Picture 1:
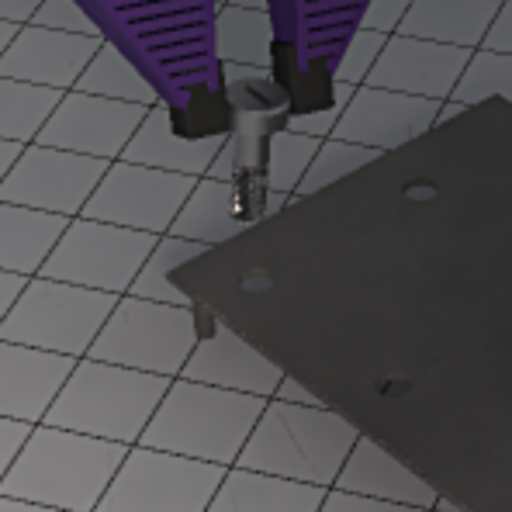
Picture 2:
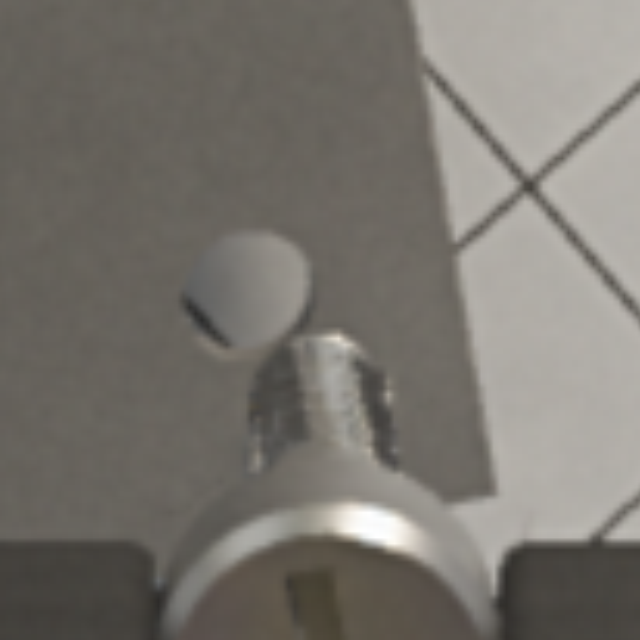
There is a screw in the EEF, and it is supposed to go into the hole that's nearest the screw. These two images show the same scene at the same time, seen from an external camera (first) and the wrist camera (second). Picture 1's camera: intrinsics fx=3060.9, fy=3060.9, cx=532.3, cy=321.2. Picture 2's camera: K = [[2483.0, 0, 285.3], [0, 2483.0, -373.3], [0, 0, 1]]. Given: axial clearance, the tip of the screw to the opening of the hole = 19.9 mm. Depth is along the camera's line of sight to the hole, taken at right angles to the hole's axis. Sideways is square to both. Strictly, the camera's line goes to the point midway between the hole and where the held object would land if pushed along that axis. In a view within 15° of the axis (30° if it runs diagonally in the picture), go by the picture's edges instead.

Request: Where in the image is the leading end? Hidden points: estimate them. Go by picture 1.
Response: (247, 215)
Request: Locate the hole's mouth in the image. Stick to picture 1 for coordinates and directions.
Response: (256, 280)
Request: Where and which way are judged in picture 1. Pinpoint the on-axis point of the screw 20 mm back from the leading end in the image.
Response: (252, 139)
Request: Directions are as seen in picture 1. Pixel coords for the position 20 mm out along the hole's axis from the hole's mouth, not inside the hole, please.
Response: (249, 210)
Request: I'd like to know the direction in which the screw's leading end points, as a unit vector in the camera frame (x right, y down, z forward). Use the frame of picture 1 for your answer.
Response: [-0.11, 0.80, 0.58]
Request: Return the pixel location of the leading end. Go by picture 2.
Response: (319, 401)
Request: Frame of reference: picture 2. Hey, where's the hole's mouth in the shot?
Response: (249, 296)
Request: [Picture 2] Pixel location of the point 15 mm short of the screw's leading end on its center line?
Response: (323, 519)
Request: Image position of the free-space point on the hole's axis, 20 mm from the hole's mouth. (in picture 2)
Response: (301, 420)
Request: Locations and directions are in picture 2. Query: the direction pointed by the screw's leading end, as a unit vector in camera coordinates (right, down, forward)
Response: [0.00, -0.07, 1.00]
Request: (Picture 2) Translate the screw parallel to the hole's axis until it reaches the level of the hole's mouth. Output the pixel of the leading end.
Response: (265, 281)
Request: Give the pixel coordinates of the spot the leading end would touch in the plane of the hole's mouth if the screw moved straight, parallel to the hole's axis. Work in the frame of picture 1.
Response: (254, 283)
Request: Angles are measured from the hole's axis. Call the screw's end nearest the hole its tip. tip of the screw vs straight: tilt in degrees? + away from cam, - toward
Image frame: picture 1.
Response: -4°
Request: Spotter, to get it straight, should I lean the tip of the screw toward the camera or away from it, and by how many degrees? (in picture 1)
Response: Away from the camera, 4°
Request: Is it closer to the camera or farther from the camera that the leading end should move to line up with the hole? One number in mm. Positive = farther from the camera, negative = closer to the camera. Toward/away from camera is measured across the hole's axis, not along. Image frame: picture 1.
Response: 1
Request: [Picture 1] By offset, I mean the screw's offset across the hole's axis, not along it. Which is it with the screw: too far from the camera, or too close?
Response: Too close to the camera, 1 mm.
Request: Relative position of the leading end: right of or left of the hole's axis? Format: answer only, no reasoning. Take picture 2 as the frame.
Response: right
